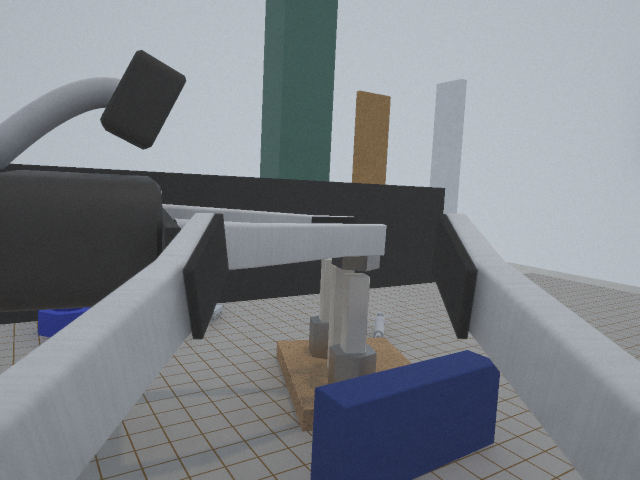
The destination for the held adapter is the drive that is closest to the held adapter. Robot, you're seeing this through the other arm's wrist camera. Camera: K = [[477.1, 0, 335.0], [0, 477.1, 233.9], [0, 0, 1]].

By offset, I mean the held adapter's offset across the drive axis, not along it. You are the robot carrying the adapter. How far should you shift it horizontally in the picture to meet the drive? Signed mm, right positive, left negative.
+1.4 mm
